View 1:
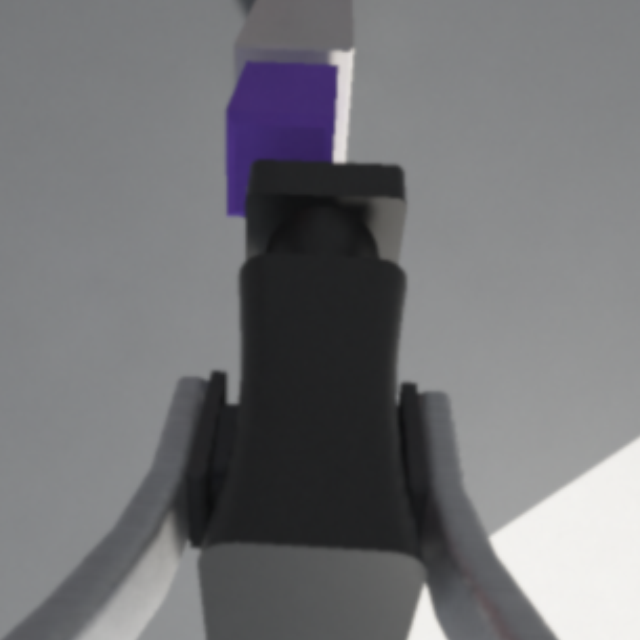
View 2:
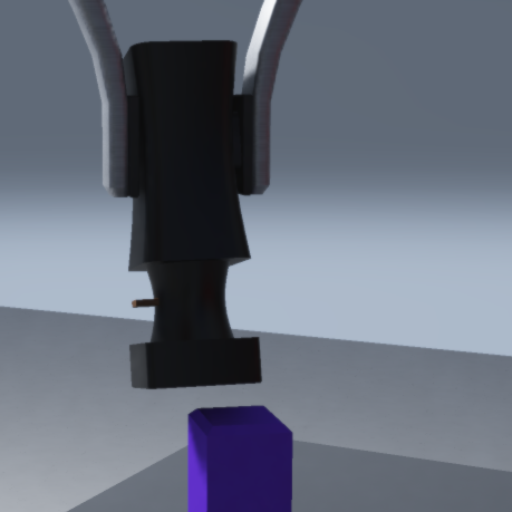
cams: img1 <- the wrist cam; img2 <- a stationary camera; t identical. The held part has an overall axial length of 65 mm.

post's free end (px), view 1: (278, 171)
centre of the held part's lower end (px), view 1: (323, 225)
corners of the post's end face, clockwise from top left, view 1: (234, 124), (325, 128), (320, 215), (234, 211)
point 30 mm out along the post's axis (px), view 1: (261, 255)
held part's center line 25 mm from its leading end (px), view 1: (318, 339)
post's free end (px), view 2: (239, 415)
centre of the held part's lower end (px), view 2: (194, 385)
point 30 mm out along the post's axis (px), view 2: (240, 259)
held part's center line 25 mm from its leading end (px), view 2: (187, 257)
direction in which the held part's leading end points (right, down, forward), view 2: [0.05, 1.00, -0.08]
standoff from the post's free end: 5 mm
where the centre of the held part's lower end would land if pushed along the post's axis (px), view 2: (194, 408)
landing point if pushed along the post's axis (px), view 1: (323, 214)

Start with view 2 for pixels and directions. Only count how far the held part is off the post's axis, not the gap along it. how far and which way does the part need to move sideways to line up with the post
9 mm right

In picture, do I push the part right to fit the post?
Yes

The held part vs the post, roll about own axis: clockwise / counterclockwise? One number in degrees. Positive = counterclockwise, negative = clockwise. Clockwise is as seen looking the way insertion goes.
0

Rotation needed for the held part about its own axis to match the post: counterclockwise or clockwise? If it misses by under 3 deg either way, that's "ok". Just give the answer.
ok

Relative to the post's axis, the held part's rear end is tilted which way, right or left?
left

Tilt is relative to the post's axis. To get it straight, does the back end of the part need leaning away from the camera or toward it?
Toward the camera

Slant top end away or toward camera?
toward

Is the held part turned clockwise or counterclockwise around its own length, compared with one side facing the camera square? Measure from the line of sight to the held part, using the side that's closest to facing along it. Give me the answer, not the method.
counterclockwise

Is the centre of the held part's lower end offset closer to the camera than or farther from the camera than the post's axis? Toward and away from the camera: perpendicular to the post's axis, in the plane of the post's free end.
farther

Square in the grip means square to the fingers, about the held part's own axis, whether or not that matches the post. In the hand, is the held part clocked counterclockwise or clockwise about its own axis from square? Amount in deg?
0 deg

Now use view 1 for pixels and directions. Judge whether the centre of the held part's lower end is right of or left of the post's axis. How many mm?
8 mm right
